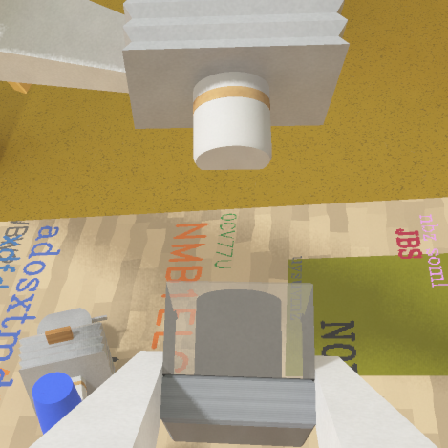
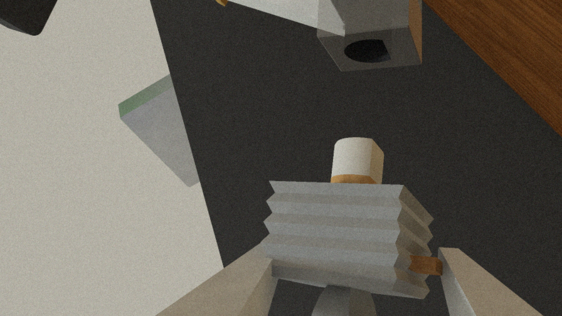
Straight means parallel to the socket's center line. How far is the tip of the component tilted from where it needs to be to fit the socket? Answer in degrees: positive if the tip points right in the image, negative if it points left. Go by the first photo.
+2°

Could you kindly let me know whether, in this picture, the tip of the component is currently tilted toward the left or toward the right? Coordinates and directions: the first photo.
The tip is tilted toward the right.

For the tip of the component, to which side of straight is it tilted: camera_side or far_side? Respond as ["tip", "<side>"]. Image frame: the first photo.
["tip", "far_side"]

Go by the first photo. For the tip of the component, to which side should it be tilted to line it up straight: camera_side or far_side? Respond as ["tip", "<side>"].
["tip", "camera_side"]

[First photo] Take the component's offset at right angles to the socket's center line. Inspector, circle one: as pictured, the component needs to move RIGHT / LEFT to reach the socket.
Right

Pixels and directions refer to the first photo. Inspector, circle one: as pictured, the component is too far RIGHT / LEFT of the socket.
Left

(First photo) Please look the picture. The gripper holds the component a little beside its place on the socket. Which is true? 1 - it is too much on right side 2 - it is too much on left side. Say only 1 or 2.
2

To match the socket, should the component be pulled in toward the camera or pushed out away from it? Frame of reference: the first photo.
Pushed out

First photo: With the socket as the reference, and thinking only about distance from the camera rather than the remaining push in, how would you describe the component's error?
Closer to the camera than the target
